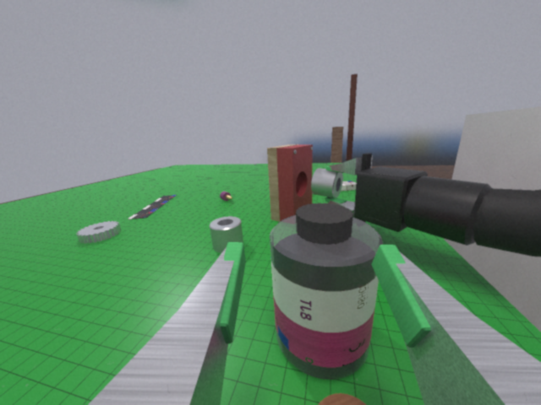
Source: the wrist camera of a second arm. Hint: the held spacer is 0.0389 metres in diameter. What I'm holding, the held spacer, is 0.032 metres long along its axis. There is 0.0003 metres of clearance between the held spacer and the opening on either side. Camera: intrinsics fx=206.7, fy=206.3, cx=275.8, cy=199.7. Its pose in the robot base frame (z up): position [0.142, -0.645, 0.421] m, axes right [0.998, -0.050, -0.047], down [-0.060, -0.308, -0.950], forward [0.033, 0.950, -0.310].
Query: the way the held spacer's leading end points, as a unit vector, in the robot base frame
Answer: [-0.78, 0.62, 0.05]
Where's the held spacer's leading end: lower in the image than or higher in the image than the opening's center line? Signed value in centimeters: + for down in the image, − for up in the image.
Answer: -0.60
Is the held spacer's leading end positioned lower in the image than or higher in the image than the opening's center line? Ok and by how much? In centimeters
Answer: 0.60 cm higher
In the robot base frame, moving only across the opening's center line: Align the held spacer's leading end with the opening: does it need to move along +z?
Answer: No
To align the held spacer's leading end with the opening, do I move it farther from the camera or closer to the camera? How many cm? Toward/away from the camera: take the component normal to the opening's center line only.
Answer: Unclear from this view: somewhere between 0.30 cm closer and 1.20 cm farther. A closer look or another angle would help.
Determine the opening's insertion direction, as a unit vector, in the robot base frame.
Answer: [-0.81, 0.59, 0.00]
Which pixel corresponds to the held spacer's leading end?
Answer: [317, 181]
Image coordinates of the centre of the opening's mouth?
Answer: [301, 184]
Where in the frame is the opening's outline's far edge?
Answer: [307, 184]
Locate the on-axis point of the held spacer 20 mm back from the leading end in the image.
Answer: [330, 183]
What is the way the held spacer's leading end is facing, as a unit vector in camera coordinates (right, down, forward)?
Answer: [-0.82, -0.19, 0.55]
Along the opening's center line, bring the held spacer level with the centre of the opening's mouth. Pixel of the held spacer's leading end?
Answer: [301, 180]
